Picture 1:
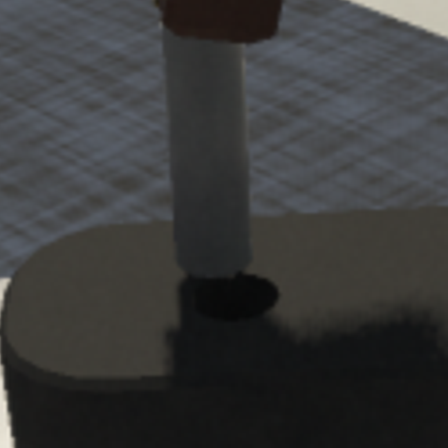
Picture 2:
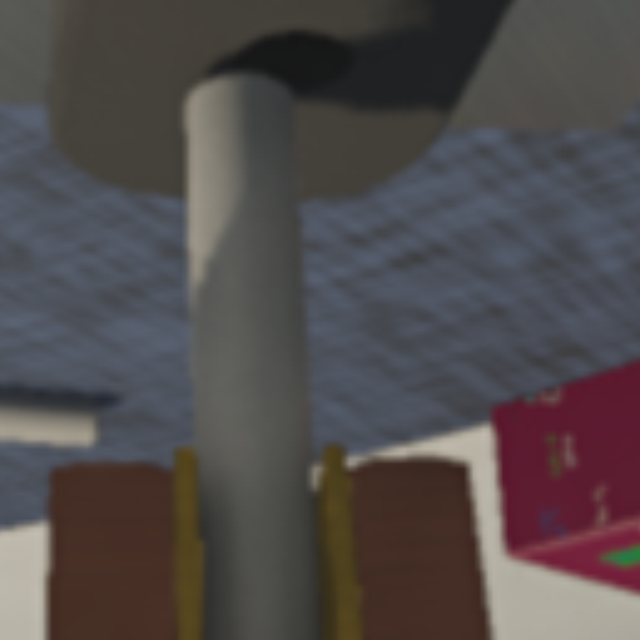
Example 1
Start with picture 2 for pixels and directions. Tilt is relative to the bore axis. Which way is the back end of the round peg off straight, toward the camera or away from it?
Toward the camera, by 2°.

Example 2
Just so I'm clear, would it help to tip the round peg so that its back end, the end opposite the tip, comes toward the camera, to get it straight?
No

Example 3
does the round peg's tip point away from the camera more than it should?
yes

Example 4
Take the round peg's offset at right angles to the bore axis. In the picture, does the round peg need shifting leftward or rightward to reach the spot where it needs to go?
It needs shifting rightward.

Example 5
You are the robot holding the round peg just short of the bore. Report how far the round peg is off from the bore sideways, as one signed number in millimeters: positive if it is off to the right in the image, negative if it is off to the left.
-4.0 mm

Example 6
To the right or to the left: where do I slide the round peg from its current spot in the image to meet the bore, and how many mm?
To the right, 4.0 mm

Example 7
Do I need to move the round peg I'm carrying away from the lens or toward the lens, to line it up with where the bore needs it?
I need to move it toward the lens.

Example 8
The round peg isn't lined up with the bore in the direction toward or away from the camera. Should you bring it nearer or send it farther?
Nearer

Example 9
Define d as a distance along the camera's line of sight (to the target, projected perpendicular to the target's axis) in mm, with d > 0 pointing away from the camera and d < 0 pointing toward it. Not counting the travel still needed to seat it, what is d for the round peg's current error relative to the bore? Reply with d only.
1.3
